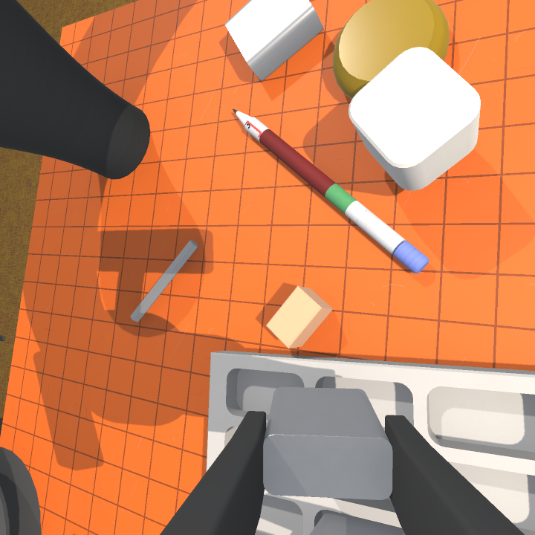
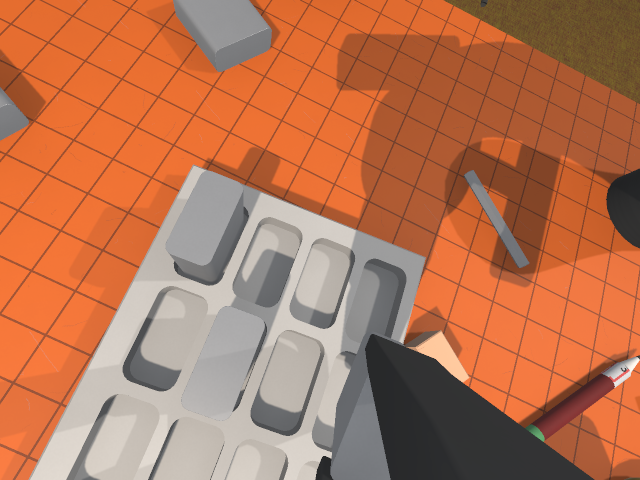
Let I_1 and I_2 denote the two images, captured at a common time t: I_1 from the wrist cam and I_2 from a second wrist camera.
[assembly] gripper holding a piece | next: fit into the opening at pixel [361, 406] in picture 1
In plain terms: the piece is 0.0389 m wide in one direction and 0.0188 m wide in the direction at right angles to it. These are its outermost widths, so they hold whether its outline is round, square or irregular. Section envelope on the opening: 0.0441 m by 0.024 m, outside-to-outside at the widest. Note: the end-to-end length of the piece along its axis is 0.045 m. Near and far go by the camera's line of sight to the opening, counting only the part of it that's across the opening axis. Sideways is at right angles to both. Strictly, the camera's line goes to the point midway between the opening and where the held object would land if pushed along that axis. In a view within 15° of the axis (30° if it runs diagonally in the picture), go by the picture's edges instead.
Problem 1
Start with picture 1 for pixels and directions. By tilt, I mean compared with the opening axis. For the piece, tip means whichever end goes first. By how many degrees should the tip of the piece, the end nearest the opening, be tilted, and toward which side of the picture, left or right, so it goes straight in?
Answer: 21° to the right

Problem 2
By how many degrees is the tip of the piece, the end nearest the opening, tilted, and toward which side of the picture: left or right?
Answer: 21° to the left

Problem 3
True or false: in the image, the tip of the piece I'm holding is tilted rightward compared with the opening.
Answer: False

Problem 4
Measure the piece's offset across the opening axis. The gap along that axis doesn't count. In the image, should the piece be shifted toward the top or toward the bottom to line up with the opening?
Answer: Toward the bottom

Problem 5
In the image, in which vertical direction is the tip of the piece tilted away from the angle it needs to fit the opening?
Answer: Up

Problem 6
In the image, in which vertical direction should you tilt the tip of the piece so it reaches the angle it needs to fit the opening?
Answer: Down

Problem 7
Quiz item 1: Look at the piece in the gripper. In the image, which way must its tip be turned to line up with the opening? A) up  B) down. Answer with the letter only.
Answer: B

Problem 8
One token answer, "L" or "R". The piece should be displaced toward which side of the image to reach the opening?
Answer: R
